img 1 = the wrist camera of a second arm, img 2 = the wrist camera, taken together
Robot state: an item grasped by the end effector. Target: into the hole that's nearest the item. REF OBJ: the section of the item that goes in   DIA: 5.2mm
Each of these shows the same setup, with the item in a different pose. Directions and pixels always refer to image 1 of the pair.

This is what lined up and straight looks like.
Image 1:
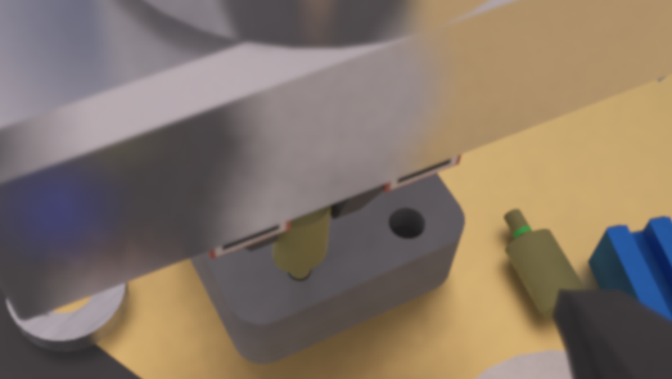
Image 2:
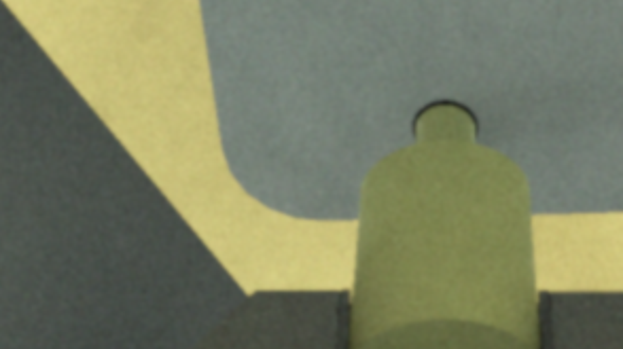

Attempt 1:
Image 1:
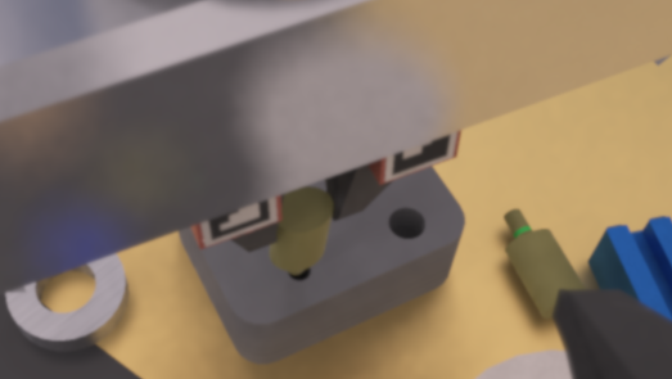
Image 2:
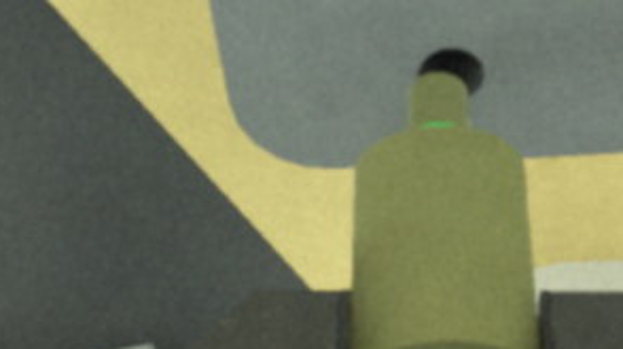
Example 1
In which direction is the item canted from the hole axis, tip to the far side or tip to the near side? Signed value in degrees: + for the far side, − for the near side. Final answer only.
4
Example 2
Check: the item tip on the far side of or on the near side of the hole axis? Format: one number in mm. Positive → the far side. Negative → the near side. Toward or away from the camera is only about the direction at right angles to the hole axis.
-0.3

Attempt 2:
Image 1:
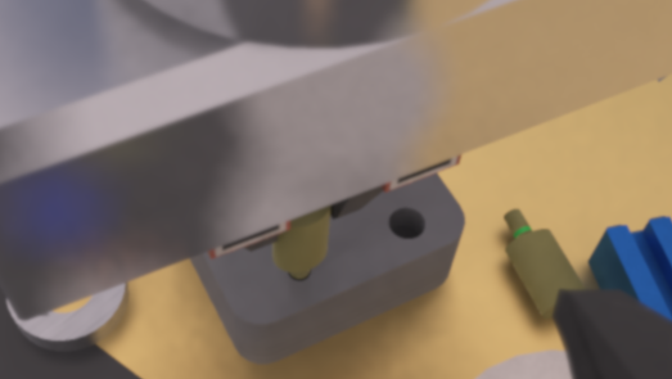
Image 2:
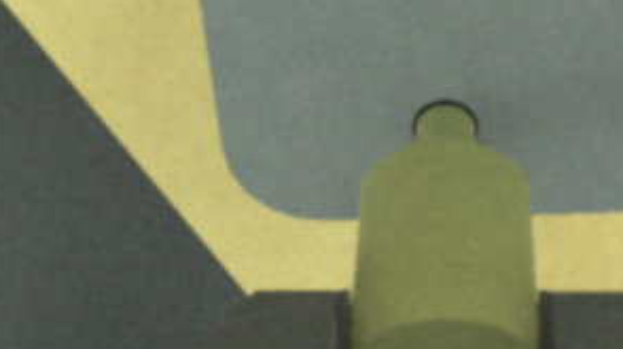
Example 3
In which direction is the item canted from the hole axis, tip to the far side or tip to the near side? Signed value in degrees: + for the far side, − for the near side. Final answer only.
0
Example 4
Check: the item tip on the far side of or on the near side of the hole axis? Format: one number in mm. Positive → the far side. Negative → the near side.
0.0
